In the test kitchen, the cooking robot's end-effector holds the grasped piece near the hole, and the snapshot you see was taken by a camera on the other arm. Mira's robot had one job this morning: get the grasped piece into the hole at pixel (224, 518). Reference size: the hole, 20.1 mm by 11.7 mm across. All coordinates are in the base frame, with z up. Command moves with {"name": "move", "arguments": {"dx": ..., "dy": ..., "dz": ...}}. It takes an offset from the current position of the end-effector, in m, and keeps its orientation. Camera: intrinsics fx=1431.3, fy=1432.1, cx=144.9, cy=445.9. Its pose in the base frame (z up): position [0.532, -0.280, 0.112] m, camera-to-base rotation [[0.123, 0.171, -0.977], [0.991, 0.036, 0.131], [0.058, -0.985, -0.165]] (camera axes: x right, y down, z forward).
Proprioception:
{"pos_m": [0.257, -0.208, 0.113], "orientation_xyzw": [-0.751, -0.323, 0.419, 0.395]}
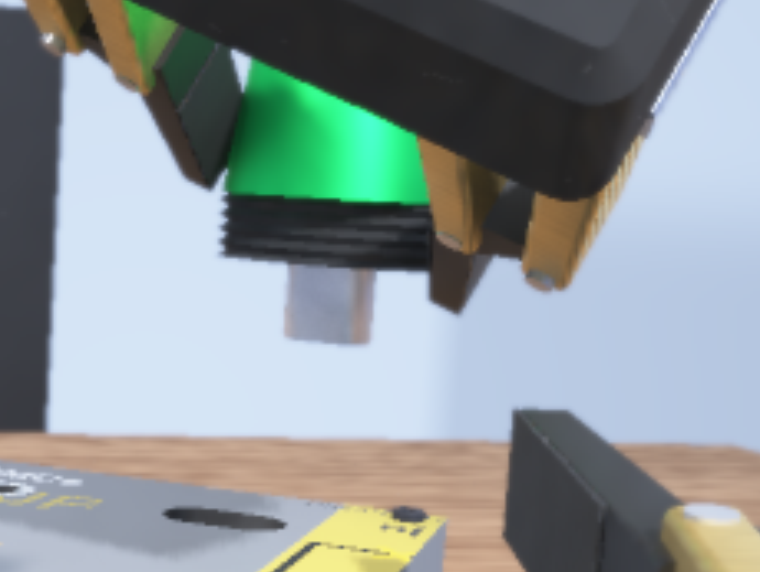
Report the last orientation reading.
[-0.751, -0.323, 0.419, 0.395]
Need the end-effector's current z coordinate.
0.113
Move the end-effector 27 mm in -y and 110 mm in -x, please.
{"name": "move", "arguments": {"dx": -0.110, "dy": -0.027, "dz": 0.000}}
